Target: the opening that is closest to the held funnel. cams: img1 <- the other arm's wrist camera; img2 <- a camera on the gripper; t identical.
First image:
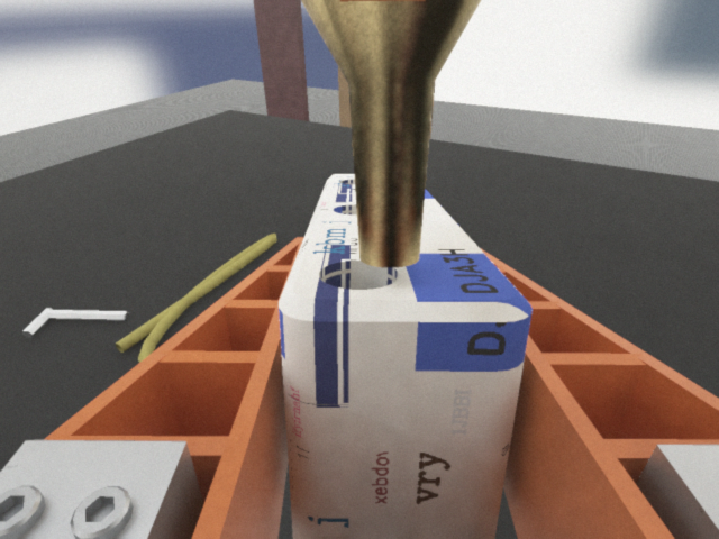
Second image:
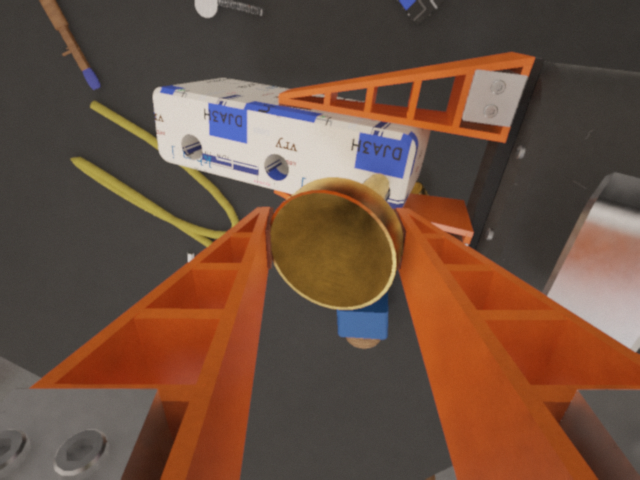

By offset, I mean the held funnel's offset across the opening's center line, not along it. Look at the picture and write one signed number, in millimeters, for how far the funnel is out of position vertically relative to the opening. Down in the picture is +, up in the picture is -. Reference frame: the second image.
-4 mm

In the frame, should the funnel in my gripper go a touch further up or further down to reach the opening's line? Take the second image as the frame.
down

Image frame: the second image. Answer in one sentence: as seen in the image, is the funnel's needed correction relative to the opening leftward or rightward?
Its needed correction is leftward.

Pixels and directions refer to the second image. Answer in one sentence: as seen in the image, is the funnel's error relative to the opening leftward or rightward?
Its error is rightward.

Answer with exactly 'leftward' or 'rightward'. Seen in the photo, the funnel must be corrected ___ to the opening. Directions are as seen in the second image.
leftward
